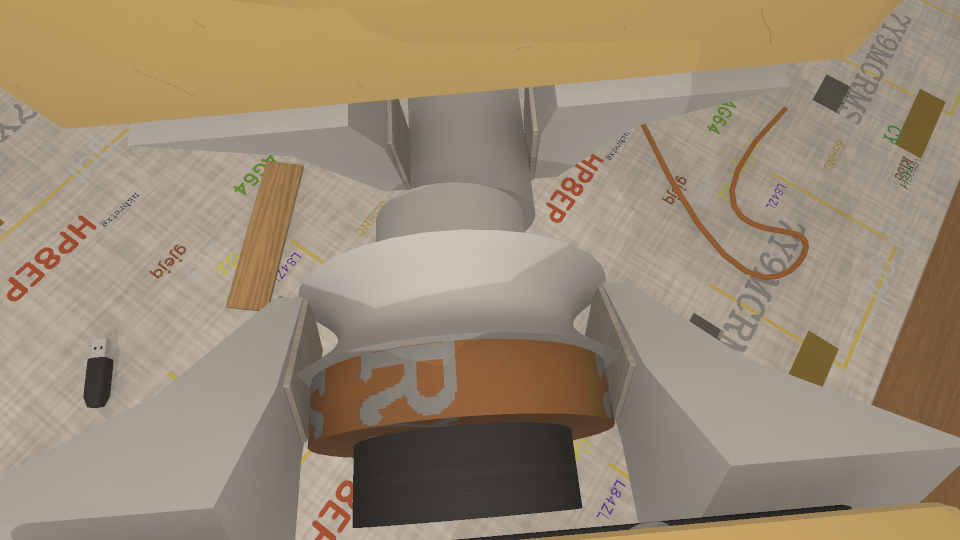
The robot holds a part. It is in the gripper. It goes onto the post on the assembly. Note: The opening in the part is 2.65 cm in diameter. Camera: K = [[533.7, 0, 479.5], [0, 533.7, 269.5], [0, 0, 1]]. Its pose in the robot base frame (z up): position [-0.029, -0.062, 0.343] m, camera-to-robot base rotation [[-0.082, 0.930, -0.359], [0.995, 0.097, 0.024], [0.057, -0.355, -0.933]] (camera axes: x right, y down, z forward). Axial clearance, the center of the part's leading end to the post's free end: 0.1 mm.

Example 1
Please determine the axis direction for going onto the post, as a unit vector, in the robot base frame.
[-0.99, -0.16, -0.06]

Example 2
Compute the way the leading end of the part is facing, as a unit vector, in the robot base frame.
[-0.99, -0.16, -0.06]

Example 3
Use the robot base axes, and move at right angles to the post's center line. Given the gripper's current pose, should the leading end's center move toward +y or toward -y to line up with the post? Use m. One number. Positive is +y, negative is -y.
0.0049

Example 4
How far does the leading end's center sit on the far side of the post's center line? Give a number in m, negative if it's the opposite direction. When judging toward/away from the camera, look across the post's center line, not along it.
-0.0006

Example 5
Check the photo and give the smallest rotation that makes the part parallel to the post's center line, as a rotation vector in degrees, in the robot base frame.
[0, 0, 0]
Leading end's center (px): (450, 221)
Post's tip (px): (473, 221)
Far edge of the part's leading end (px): (453, 253)
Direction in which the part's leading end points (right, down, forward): [-0.08, -0.91, 0.41]
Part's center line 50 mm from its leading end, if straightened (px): (466, 478)
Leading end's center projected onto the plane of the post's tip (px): (450, 221)
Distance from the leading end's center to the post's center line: 0.0050 m
